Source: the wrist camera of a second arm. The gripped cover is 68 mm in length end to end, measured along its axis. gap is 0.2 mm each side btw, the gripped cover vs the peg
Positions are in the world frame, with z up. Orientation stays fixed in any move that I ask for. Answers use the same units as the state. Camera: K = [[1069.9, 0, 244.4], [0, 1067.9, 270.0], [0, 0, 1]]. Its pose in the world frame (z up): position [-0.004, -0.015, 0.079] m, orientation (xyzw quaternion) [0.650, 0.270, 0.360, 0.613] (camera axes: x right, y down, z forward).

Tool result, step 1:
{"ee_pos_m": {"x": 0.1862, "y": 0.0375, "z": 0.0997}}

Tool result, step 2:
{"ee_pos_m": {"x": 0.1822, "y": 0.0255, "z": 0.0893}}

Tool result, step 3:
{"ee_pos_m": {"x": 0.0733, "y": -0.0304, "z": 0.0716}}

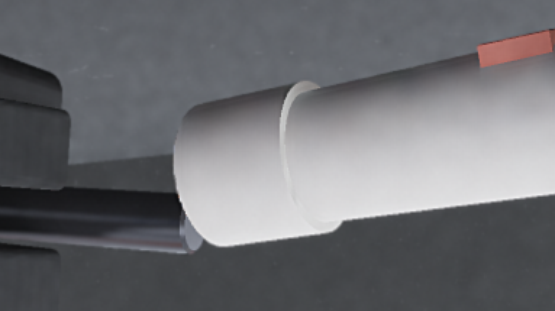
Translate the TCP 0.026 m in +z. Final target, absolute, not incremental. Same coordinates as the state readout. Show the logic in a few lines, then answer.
Now at {"x": 0.0733, "y": -0.0304, "z": 0.0716}
Move by {"x": 0.0000, "y": 0.0000, "z": 0.0260}
x: 0.0733 + 0.0000 = 0.0733
y: -0.0304 + 0.0000 = -0.0304
z: 0.0716 + 0.0260 = 0.0976
Final answer: {"x": 0.0733, "y": -0.0304, "z": 0.0976}
